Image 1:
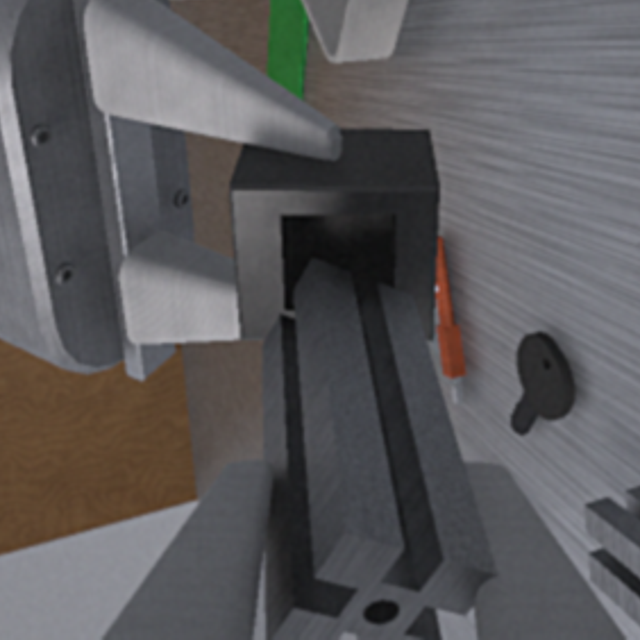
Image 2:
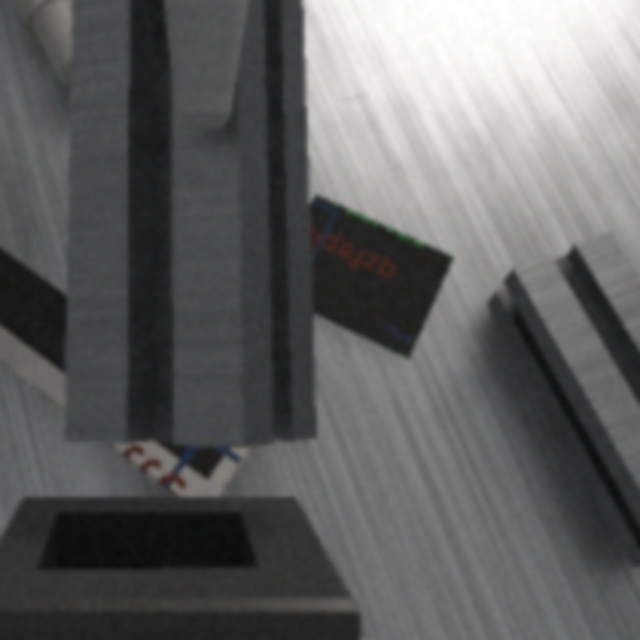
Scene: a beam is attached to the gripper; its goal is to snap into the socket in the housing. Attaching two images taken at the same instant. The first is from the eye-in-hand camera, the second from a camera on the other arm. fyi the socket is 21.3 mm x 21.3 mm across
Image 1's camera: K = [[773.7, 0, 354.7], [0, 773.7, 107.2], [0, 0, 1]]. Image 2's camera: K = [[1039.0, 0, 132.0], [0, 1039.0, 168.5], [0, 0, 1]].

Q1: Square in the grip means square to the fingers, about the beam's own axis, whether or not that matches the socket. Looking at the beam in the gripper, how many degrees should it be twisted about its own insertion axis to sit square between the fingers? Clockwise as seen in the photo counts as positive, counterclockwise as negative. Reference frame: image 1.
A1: -28°
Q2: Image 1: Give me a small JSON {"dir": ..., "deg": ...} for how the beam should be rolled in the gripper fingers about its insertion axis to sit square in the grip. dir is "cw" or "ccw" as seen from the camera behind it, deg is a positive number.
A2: {"dir": "ccw", "deg": 28}
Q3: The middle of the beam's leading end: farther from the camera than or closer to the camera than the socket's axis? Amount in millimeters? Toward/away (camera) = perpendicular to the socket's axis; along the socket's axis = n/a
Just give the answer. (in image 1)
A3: farther, 5.0 mm
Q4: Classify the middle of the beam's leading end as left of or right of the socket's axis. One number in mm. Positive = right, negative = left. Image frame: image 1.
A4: 0.3
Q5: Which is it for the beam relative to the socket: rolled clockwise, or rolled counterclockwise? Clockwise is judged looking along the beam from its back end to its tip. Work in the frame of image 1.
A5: clockwise
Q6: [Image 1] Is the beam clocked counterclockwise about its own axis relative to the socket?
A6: no
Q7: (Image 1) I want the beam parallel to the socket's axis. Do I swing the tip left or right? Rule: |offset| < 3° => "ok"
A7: right
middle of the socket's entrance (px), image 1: [338, 263]
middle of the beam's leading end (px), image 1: [337, 320]
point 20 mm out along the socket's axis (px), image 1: [334, 332]
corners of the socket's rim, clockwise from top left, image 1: [279, 214], [396, 214], [394, 311], [284, 310]
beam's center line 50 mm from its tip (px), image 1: [377, 587]
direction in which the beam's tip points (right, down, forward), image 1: [-0.12, -0.39, 0.92]
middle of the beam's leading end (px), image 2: [195, 439]
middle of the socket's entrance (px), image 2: [148, 537]
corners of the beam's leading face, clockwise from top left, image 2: [64, 441], [156, 433], [317, 438], [243, 447]
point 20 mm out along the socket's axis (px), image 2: [146, 346]
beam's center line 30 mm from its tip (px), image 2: [192, 163]
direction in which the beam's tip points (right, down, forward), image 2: [0.00, 0.98, -0.20]
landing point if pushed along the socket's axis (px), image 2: [196, 537]
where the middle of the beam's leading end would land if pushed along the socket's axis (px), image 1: [339, 286]
